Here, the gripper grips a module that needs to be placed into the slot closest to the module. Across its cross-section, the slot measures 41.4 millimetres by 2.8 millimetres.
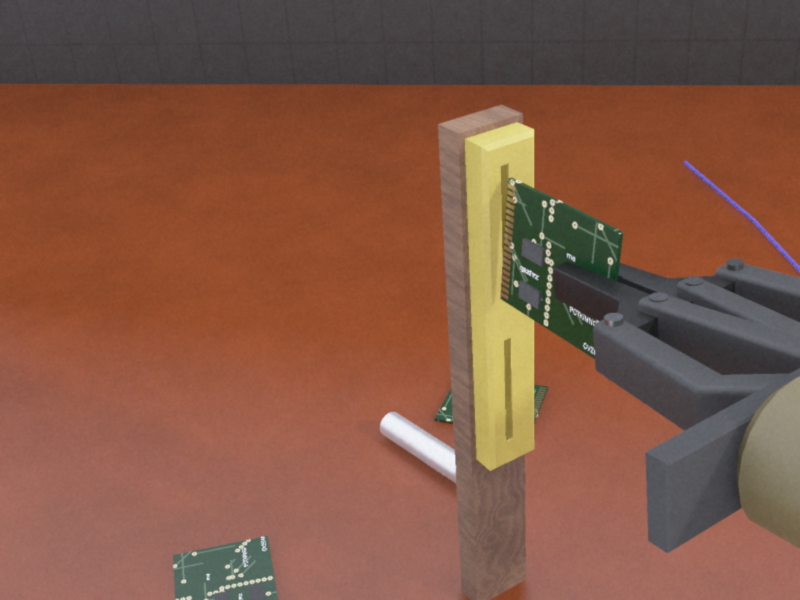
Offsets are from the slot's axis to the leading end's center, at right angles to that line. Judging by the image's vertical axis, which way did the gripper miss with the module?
Down

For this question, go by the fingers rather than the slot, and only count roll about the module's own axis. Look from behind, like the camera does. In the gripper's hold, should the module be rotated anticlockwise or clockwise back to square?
It should be rotated anticlockwise by 5 degrees.

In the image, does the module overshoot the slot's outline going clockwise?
Yes.
